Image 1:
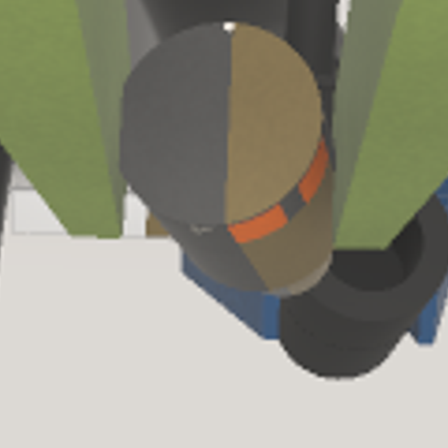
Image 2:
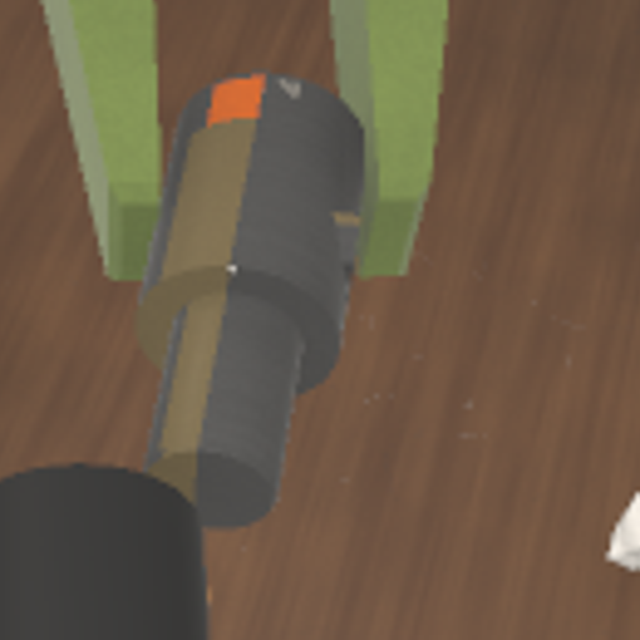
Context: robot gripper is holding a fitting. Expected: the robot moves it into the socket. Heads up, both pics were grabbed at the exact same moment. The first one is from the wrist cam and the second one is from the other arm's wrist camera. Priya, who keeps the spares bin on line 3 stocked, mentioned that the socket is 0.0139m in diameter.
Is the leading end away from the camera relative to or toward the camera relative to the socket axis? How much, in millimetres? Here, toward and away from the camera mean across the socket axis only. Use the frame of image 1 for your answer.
6.9 mm toward

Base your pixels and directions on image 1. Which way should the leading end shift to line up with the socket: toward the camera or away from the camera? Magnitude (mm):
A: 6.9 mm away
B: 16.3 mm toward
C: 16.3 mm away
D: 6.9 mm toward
A

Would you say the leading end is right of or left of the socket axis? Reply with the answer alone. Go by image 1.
Left

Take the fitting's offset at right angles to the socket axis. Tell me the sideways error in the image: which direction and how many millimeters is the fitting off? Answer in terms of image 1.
Left, 10.5 mm
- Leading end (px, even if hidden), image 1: [284, 249]
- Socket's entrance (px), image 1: [371, 241]
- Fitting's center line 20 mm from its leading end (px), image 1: [257, 201]
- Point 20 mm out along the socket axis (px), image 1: [393, 193]
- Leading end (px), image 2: [209, 491]
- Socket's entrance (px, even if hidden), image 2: [78, 537]
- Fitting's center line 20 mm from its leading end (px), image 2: [239, 324]
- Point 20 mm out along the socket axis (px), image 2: [73, 356]
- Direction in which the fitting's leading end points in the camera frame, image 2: [-0.15, 0.84, -0.51]
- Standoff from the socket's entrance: 7.1 mm
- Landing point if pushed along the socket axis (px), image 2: [213, 556]
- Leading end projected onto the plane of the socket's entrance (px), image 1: [281, 263]

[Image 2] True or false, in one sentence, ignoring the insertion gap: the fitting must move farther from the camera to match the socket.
False, it must not move farther from the camera.

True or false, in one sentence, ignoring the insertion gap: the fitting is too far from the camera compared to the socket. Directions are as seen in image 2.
True, it is too far from the camera.
